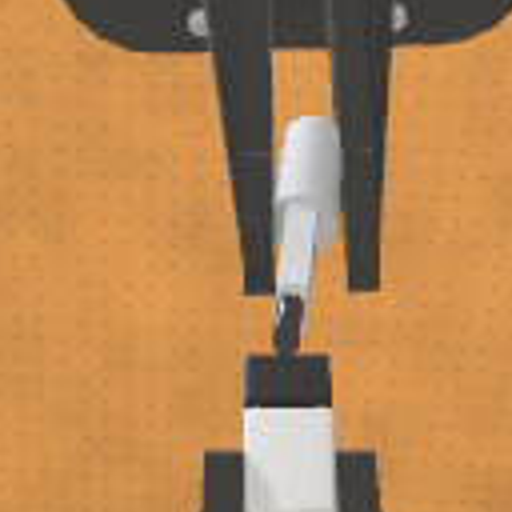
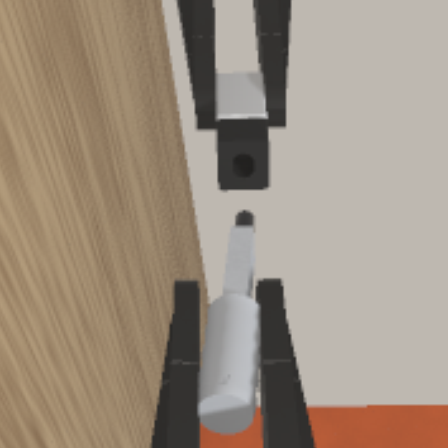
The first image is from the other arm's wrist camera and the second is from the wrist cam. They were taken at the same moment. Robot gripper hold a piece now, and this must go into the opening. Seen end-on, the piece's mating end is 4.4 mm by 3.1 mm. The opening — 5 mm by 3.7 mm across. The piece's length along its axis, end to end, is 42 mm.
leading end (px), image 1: (286, 340)
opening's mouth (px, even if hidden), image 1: (287, 391)
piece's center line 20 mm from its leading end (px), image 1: (300, 238)
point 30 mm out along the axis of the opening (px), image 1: (283, 226)
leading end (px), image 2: (245, 220)
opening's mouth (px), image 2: (243, 165)
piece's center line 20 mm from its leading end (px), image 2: (236, 303)
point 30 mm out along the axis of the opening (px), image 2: (249, 281)
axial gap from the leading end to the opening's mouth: 11.8 mm
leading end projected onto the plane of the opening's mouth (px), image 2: (243, 178)
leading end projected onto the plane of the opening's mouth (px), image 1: (287, 410)
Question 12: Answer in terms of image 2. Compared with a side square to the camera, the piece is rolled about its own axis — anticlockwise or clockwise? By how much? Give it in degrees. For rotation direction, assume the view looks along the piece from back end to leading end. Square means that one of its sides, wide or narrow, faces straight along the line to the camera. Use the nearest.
Hard to tell from this view: somewhere between 0 degrees and 28 degrees anticlockwise. I'd look again from closer, or from another side.
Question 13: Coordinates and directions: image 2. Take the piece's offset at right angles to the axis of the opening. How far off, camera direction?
2.7 mm too far from the camera.
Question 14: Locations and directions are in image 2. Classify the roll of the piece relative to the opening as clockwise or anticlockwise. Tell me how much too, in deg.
Can't tell exactly from this view: somewhere between 6 degrees clockwise and 22 degrees anticlockwise. A closer look or another angle would help.
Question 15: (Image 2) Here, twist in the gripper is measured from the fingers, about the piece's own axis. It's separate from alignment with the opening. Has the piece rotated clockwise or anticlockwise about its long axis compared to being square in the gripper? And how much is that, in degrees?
Unclear from this view: somewhere between 18 degrees clockwise and 11 degrees anticlockwise. I'd look again from closer, or from another side.
